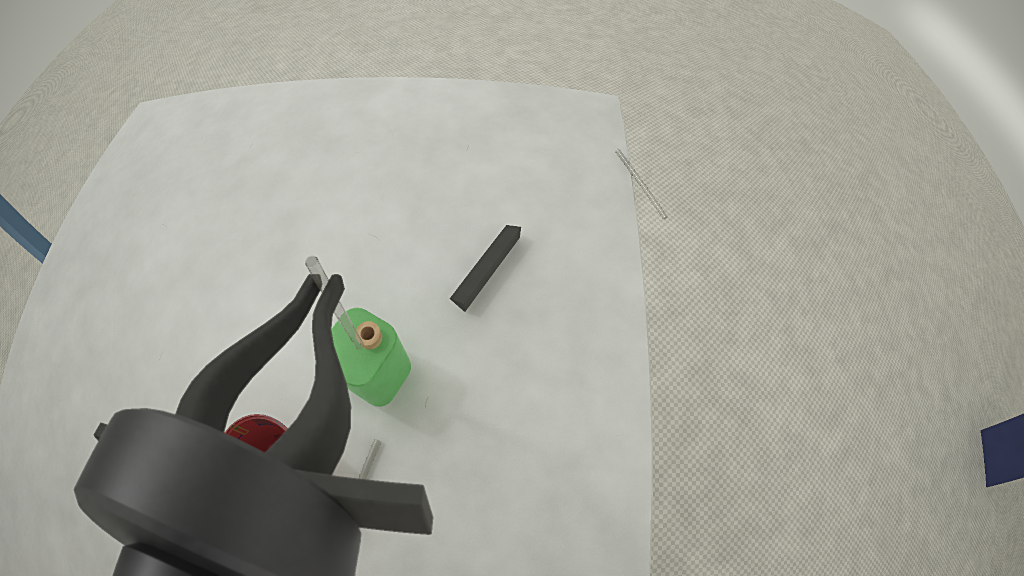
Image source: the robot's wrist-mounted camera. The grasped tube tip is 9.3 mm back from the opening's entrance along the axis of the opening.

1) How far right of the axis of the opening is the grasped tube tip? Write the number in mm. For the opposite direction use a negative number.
-1

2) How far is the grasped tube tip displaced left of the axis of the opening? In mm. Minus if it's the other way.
1

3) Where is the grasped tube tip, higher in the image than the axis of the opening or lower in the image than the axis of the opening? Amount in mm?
lower, 11 mm

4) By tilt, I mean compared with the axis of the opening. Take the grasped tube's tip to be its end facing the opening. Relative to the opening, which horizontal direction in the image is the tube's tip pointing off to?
Left

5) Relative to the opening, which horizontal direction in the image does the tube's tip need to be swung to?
Right

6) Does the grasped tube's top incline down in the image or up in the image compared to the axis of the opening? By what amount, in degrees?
0°

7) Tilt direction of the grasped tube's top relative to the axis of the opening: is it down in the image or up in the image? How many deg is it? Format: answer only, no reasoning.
0°
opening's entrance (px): [367, 333]
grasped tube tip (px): [359, 345]
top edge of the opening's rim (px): [368, 326]
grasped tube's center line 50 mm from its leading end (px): [337, 307]
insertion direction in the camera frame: [-0.07, 0.46, 0.89]
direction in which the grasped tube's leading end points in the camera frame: [-0.12, 0.45, 0.88]
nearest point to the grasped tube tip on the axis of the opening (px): [363, 327]
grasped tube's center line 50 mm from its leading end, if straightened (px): [331, 307]
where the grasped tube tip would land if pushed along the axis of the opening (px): [363, 350]
